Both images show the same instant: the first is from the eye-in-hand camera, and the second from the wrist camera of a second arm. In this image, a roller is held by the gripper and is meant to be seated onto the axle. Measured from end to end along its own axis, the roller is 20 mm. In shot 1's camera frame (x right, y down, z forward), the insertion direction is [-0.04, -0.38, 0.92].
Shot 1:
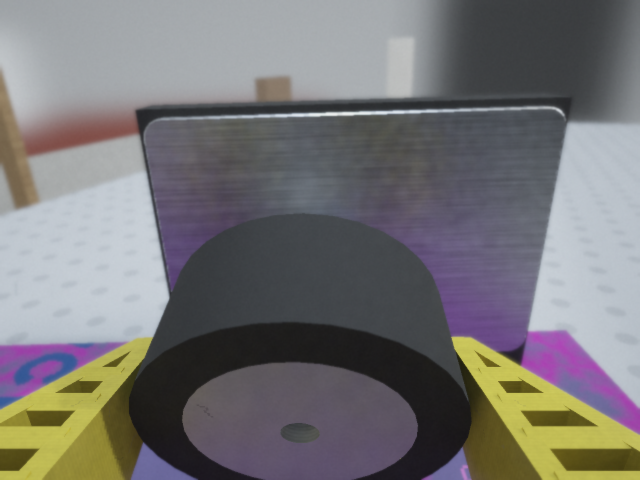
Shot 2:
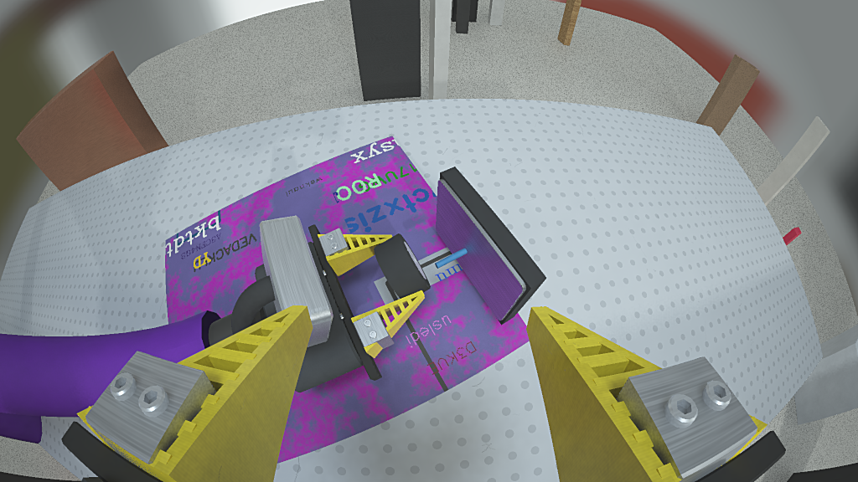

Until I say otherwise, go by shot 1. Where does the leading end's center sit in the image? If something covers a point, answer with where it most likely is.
(307, 318)

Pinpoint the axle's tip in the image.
(340, 323)

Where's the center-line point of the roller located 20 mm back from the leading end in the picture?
(300, 432)

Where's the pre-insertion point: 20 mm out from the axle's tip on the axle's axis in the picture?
(350, 390)

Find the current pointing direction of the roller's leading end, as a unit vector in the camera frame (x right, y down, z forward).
[0.03, -0.62, 0.79]

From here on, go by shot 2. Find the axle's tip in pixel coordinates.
(436, 265)

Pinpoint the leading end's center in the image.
(415, 260)

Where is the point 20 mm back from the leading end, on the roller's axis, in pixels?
(390, 274)

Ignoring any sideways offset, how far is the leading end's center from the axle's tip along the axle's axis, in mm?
13.6 mm

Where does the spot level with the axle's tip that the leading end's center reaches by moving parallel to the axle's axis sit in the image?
(432, 252)

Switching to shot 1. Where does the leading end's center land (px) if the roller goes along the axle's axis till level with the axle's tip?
(306, 280)

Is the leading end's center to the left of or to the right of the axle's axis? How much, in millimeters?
left, 6.1 mm

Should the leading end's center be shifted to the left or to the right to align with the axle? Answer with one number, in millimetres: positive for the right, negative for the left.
+6.1

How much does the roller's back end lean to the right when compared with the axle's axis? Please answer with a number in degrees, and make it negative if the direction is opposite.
-4.6

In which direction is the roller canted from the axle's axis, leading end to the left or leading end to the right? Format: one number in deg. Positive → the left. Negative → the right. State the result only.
-4.6

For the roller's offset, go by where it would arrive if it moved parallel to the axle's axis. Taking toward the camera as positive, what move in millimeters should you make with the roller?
-10.6 mm

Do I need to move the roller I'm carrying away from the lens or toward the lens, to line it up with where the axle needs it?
I need to move it away from the lens.

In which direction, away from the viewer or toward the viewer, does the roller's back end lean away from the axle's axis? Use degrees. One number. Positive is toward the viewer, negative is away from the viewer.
-15.4

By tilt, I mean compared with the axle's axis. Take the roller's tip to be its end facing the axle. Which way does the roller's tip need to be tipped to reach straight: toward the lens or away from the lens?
Away from the lens, by 15.4°.
